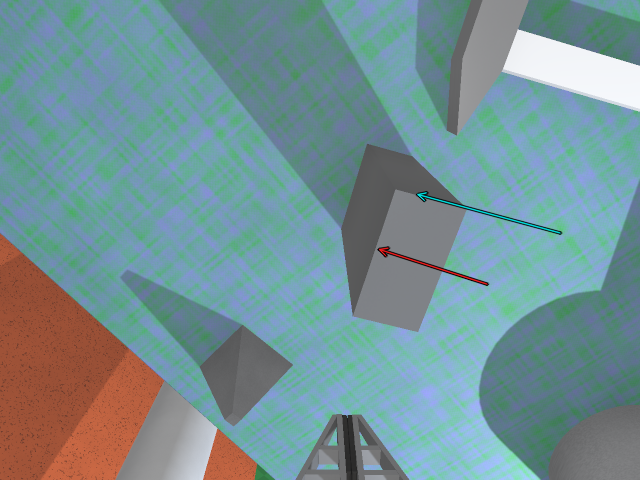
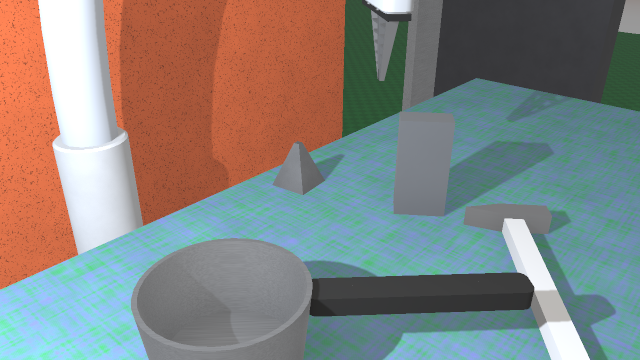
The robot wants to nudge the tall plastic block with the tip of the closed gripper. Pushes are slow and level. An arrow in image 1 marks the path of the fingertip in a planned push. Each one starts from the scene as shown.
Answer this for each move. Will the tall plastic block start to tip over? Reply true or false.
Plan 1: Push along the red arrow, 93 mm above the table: true
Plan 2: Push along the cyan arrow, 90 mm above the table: true
